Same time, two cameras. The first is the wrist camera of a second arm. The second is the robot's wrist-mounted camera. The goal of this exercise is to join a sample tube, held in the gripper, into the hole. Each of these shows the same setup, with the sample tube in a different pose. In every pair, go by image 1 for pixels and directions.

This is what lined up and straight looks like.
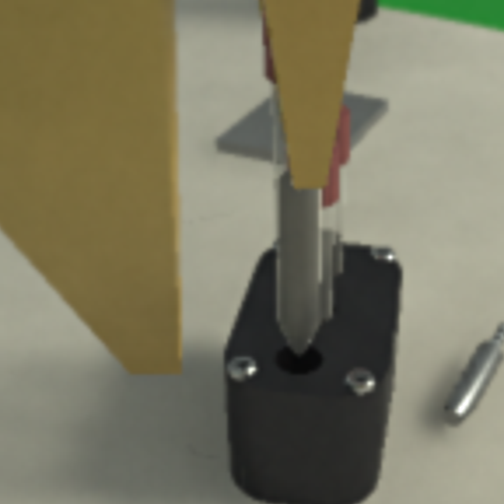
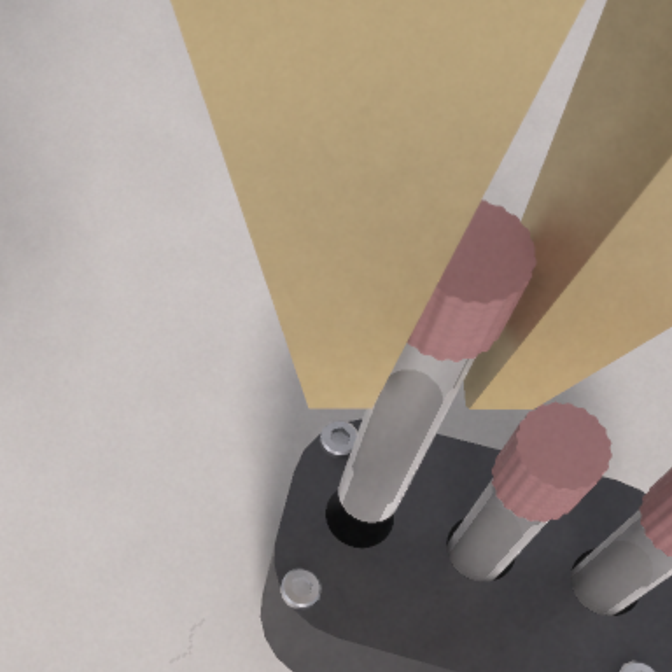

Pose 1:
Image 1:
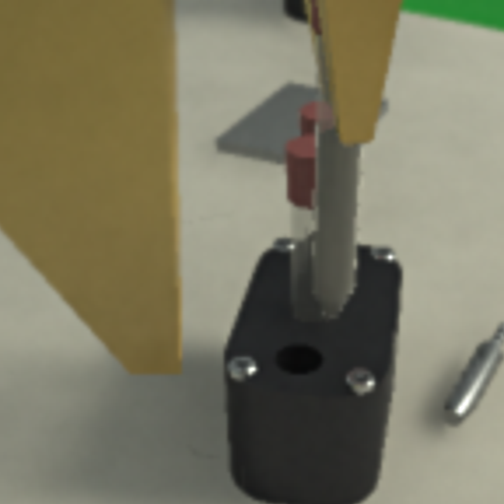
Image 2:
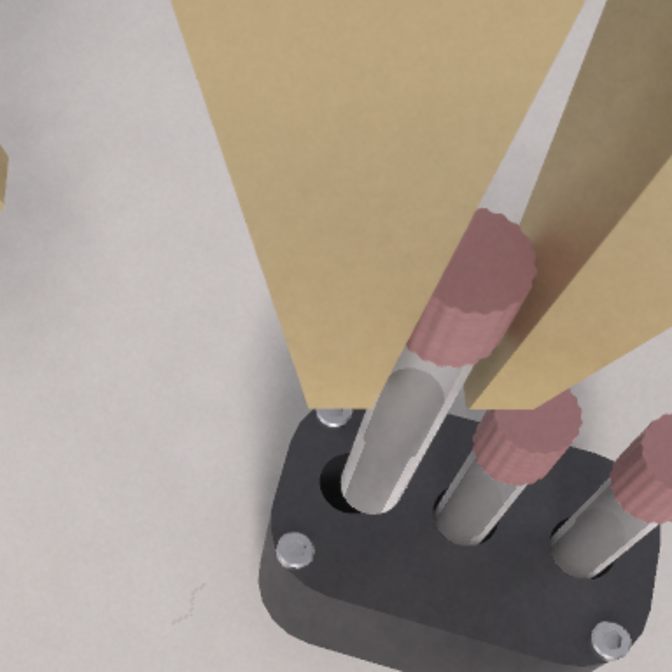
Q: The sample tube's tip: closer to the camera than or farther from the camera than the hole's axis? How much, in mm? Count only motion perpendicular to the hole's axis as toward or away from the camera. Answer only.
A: Farther, 1.1 mm
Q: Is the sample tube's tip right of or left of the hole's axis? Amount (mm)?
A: Right, 6.7 mm
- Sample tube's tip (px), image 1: [331, 316]
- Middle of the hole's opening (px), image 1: [298, 359]
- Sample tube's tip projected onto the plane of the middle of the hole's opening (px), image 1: [329, 356]
